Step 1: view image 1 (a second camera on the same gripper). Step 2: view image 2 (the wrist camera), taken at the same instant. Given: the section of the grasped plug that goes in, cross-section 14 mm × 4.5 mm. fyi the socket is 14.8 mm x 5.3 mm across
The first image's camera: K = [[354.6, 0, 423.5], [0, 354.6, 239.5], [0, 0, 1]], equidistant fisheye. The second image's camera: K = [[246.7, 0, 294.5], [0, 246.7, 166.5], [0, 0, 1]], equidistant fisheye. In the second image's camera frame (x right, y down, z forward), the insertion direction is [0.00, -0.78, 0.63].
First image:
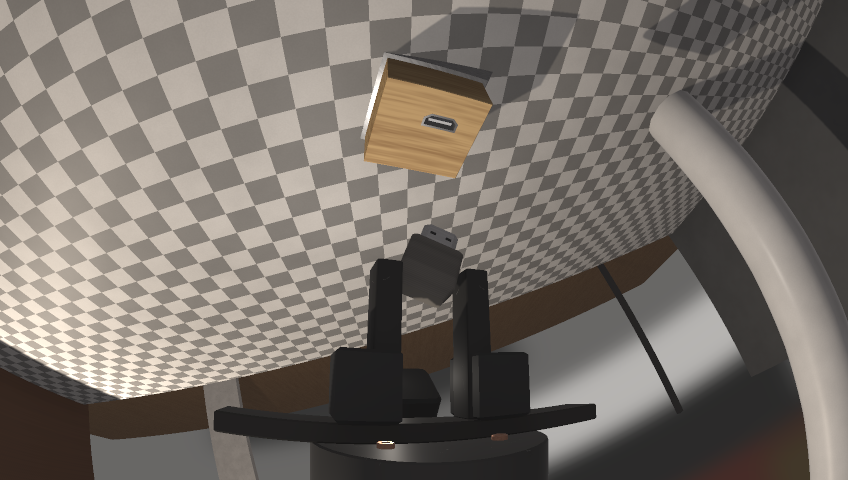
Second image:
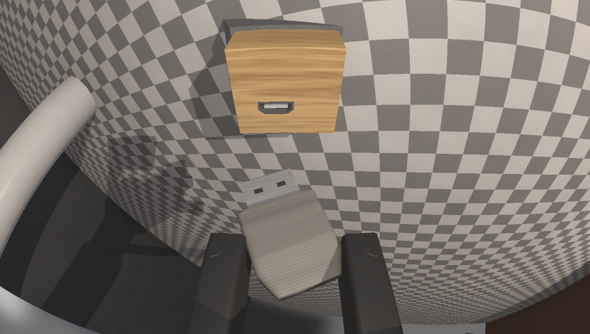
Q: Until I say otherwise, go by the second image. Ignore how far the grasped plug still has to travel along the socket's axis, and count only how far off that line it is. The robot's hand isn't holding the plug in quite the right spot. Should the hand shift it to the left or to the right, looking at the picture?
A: It should shift it to the right.

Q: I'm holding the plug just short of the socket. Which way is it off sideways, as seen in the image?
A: Left.

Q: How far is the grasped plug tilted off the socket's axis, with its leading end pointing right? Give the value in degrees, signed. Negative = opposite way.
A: -21

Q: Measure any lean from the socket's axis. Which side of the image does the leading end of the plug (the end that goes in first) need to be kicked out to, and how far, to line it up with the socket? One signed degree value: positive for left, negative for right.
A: -21°

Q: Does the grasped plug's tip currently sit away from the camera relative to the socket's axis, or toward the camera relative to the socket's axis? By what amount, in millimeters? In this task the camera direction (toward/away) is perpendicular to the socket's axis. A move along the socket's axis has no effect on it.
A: toward, 16.4 mm

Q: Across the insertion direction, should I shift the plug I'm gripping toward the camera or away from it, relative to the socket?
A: I should shift it away from the camera.
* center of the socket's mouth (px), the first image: [440, 122]
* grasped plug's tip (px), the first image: [441, 232]
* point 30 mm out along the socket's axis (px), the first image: [449, 162]
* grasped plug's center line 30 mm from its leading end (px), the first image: [421, 292]
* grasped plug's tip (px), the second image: [265, 179]
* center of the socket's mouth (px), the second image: [275, 107]
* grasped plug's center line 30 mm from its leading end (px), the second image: [307, 283]
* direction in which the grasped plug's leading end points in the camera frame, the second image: [-0.36, -0.74, 0.57]
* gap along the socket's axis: 53.1 mm
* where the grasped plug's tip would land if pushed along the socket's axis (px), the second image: [275, 77]
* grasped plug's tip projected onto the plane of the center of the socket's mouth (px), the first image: [427, 149]
